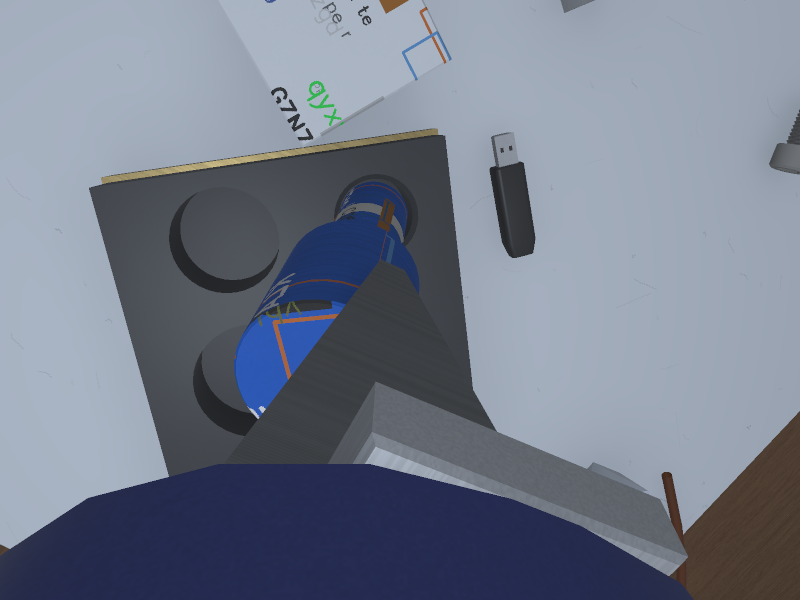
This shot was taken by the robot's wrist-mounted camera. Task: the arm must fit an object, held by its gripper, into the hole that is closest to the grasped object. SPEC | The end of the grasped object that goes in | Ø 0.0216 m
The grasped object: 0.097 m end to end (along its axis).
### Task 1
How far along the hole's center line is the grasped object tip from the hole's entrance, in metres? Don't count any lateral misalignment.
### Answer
Can't tell exactly when looking along the axis: probably 0.0020 to 0.0240 m. A side view would settle it.
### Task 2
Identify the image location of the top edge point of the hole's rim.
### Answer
[376, 179]
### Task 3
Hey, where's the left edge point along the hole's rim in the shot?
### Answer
[339, 217]
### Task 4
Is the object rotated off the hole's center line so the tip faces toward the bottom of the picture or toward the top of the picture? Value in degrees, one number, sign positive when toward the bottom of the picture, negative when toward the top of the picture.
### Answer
-11.4
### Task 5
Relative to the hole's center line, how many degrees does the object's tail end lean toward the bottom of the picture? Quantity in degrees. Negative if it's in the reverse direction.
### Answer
11.4
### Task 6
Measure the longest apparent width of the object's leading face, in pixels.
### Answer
54 px
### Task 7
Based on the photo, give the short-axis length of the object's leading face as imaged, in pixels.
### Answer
50 px
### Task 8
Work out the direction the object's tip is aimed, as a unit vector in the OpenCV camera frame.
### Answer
[0.07, -0.45, 0.89]
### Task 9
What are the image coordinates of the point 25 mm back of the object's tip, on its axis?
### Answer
[366, 239]
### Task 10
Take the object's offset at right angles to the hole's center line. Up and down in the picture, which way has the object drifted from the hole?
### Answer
Up
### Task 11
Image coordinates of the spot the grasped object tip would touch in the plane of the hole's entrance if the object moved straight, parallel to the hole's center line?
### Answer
[370, 207]
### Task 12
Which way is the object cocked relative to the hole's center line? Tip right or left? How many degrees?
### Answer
Right, 12.3 degrees
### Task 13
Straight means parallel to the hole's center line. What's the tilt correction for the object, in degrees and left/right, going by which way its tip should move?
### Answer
12.3° left
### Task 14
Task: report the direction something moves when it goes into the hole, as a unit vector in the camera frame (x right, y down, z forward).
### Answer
[-0.14, -0.27, 0.95]
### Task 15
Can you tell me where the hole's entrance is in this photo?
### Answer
[376, 217]
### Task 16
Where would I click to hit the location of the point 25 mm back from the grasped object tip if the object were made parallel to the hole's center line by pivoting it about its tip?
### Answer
[384, 223]
